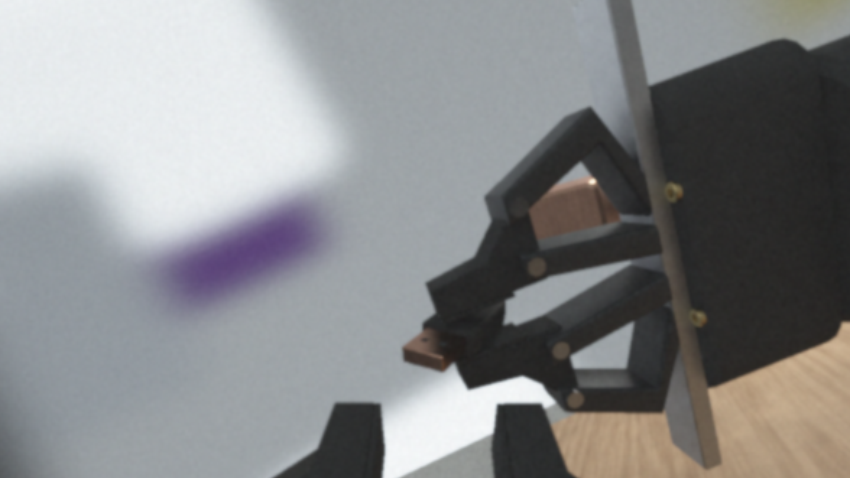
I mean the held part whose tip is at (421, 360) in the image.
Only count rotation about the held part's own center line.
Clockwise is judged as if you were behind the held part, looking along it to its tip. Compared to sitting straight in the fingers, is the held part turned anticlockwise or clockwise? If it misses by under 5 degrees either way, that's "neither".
Anticlockwise
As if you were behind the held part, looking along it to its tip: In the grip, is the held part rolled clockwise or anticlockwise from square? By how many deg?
19.0 degrees anticlockwise
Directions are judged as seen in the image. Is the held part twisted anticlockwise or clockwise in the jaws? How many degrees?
19.0 degrees clockwise
